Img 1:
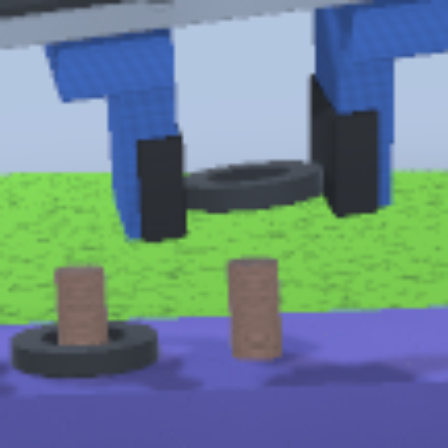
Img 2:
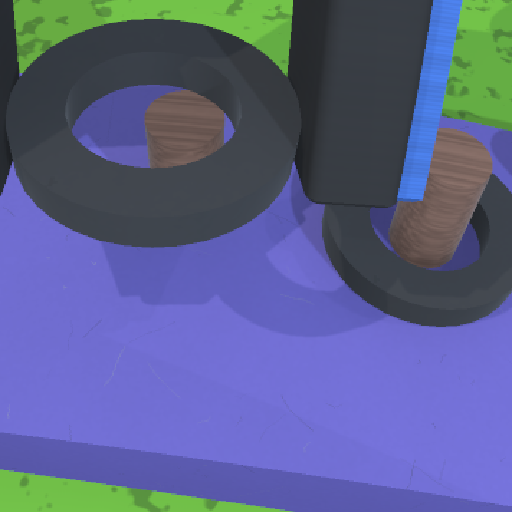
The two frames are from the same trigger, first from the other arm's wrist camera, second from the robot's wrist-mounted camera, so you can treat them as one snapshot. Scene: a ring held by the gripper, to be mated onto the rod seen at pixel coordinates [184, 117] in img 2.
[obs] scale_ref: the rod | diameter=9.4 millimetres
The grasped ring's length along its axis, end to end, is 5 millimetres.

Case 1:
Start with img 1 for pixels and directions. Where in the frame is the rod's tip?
x=252, y=261
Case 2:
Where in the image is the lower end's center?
x=251, y=198
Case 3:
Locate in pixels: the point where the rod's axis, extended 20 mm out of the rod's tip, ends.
x=245, y=154
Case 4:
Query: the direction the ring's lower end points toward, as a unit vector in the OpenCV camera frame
[0.13, 0.99, 0.10]
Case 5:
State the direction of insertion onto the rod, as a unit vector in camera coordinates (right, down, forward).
[0.07, 0.99, 0.08]
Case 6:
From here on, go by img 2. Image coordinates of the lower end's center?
x=153, y=138
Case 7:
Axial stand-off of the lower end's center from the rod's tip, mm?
10 mm
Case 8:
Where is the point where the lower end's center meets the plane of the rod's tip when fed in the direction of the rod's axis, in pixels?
x=158, y=199
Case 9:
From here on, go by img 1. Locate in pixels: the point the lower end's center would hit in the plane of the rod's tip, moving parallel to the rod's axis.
x=253, y=249
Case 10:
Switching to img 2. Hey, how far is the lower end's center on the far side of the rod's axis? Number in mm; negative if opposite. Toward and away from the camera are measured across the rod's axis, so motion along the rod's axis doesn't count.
-12
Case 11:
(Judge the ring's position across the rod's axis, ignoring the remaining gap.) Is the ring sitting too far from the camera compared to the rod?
No
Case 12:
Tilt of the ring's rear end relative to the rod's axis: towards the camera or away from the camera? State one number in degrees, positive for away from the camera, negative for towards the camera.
1.1
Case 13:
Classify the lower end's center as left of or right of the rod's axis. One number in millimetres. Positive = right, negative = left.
-3
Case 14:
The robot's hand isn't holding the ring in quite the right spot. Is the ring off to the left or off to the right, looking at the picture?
It's off to the left.
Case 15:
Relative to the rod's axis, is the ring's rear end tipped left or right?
right
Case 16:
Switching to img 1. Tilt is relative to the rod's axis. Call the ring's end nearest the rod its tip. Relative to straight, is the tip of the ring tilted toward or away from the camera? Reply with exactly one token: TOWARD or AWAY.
AWAY
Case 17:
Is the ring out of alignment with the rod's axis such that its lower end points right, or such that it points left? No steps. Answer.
right
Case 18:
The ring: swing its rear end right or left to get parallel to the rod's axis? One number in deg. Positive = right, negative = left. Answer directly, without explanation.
3.2
